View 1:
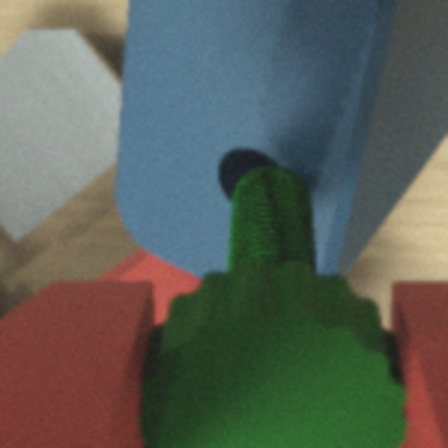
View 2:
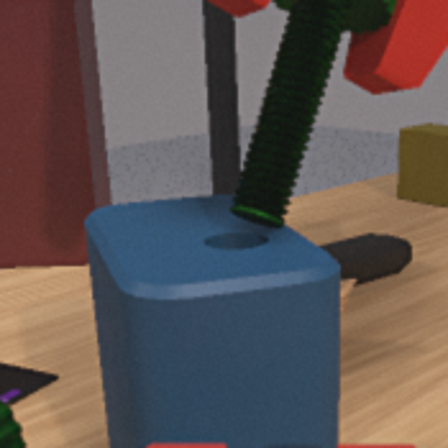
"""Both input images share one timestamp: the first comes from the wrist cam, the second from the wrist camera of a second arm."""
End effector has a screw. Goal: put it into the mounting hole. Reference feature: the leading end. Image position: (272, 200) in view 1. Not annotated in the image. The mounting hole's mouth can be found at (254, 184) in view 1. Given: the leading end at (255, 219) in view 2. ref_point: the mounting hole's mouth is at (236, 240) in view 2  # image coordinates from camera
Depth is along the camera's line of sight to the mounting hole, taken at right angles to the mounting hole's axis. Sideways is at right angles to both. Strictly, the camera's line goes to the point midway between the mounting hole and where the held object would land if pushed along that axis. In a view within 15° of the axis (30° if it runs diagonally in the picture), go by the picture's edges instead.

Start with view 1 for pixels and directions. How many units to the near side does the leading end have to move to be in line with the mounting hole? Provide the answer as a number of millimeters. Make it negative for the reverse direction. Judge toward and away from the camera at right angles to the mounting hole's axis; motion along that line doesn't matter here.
-2
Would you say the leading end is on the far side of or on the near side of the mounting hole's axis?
Near side
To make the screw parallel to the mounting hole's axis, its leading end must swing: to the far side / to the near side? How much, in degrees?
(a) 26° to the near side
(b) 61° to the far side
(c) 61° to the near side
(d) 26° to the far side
a
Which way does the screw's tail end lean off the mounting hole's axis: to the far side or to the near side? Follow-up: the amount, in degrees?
Near side, 26°
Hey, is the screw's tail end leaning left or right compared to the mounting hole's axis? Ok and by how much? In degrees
Right, 16°
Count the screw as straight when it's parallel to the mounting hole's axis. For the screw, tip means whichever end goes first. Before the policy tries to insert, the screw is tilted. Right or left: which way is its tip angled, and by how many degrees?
Left, 16 degrees
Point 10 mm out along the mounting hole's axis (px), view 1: (204, 237)
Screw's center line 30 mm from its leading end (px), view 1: (272, 364)
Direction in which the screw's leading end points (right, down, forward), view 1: [0.00, -0.37, 0.93]
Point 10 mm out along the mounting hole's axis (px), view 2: (233, 164)
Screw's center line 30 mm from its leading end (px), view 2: (321, 7)
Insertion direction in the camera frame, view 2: [0.02, 0.93, 0.38]
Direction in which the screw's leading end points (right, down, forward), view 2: [-0.29, 0.96, -0.02]
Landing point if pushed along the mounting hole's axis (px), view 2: (256, 236)
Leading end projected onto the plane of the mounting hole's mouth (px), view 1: (282, 188)
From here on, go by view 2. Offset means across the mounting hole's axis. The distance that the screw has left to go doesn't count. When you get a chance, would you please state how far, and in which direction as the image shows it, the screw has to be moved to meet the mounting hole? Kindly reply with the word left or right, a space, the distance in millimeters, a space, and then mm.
left 3 mm
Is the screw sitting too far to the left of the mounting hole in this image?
No
